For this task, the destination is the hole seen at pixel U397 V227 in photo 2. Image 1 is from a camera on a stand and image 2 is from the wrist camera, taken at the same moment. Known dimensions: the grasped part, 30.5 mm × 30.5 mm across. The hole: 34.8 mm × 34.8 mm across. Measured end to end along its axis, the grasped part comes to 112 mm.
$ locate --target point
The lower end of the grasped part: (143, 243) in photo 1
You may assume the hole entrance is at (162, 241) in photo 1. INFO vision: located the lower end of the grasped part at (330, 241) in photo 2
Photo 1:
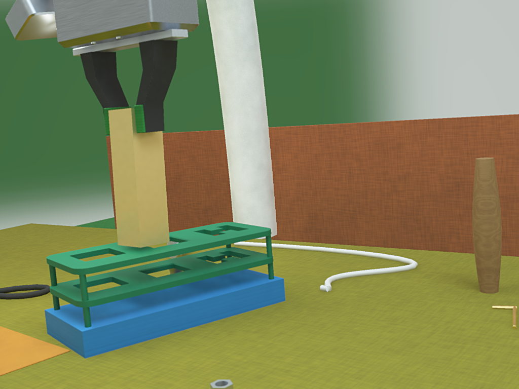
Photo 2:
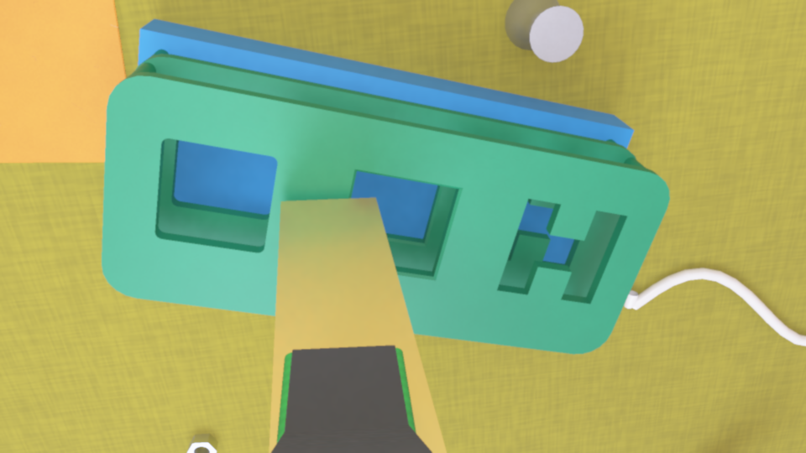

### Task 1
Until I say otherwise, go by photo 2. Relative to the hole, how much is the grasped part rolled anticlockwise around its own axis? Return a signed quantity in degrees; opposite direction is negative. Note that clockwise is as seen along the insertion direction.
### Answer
+11.7
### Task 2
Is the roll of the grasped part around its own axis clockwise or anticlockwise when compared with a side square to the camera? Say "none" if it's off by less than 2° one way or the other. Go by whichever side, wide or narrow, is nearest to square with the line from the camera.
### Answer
Clockwise
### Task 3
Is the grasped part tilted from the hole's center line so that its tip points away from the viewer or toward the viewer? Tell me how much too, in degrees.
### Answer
0.4° away
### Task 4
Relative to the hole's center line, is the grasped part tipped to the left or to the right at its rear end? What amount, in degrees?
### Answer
2.7° right
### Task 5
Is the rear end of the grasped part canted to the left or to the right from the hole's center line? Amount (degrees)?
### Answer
2.7° right
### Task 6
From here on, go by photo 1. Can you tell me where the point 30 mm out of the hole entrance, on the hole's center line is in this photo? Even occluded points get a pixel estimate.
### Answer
(159, 207)
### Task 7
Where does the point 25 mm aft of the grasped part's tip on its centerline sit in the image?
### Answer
(141, 213)
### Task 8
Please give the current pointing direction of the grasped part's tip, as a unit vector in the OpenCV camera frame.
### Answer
[0.05, 0.99, 0.09]
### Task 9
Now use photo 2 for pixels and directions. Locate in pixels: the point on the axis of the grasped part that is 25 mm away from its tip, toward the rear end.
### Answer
(334, 279)
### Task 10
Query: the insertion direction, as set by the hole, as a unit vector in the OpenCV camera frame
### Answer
[-0.10, -0.45, 0.89]
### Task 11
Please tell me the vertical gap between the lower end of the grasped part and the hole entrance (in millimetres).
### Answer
3.2
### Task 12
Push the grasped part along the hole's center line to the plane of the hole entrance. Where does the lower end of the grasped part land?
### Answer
(330, 236)
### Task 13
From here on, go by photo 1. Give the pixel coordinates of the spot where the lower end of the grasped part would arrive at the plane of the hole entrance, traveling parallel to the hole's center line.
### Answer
(144, 247)
